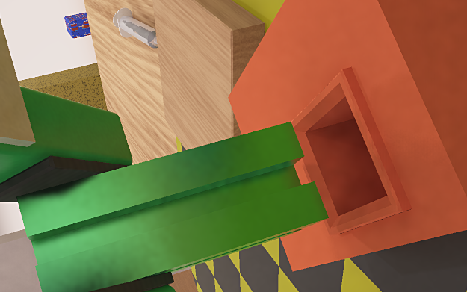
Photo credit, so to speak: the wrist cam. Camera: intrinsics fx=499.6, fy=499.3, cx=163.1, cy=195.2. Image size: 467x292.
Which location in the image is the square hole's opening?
x=334, y=162
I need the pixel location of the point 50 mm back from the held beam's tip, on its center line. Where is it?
x=56, y=252
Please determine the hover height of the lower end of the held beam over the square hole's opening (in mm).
9 mm
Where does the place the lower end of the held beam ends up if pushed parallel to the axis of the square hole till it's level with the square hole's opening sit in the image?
x=328, y=170
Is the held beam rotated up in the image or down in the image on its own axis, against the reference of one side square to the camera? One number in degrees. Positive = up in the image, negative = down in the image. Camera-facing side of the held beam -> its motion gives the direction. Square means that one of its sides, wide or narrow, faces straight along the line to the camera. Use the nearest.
+8
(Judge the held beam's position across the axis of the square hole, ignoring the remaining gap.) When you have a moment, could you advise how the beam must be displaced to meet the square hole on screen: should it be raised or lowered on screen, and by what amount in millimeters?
Raised, 1 mm
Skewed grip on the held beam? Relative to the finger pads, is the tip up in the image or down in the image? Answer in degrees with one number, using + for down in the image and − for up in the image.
0
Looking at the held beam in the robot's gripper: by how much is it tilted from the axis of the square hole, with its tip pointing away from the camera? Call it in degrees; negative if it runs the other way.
0
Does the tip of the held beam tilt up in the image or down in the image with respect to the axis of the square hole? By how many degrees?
0°
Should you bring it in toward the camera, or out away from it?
In toward the camera
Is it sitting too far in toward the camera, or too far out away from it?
Too far out away from it
